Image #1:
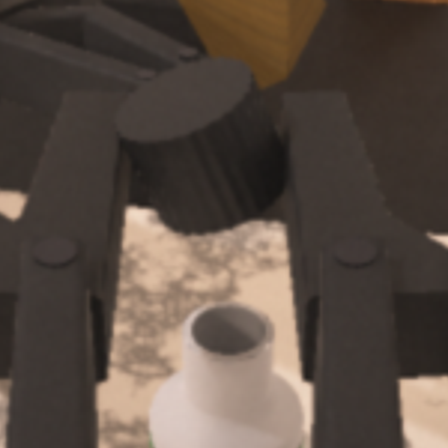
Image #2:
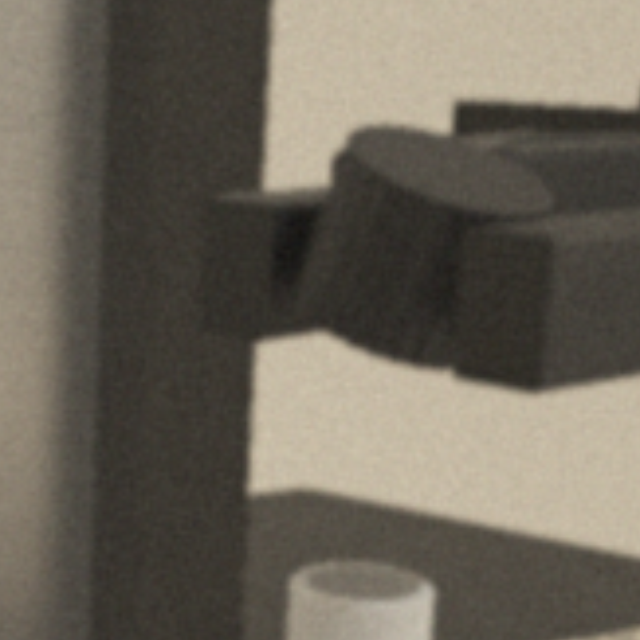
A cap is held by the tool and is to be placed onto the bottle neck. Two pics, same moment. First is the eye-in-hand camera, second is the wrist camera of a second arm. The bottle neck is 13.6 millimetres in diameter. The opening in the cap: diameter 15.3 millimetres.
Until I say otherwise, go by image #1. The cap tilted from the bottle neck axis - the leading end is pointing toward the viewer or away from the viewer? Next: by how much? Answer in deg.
0°
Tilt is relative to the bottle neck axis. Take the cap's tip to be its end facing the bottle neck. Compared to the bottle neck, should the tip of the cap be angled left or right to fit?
Left.
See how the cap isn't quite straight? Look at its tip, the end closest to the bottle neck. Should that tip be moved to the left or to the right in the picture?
Left
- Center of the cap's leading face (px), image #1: (223, 189)
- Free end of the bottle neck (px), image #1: (228, 329)
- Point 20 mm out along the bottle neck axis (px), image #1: (230, 223)
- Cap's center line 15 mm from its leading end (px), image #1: (183, 99)
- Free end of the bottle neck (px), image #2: (362, 583)
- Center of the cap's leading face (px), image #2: (391, 320)
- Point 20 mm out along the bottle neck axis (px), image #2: (377, 381)
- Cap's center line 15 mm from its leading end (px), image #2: (450, 171)
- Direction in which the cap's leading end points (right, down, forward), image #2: [-0.23, 0.81, 0.54]
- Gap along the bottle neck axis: 25.9 mm
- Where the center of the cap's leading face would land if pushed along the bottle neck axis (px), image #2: (371, 585)
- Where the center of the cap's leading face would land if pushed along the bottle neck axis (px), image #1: (222, 330)
